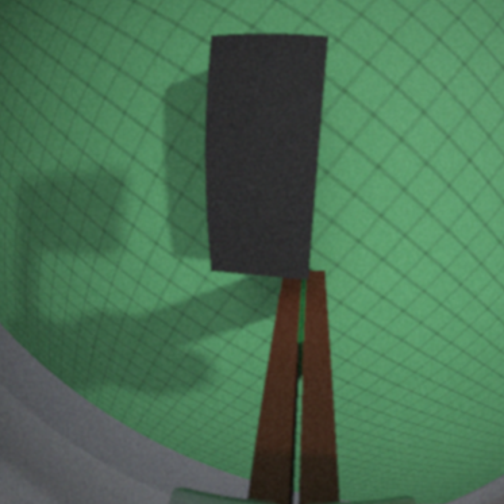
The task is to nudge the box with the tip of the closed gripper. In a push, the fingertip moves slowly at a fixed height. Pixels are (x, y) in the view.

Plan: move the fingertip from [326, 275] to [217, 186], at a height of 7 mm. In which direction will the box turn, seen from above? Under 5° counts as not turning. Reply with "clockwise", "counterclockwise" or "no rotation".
clockwise

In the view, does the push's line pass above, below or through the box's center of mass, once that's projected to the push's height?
Below it

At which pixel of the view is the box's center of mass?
[268, 154]

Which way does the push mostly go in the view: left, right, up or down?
left
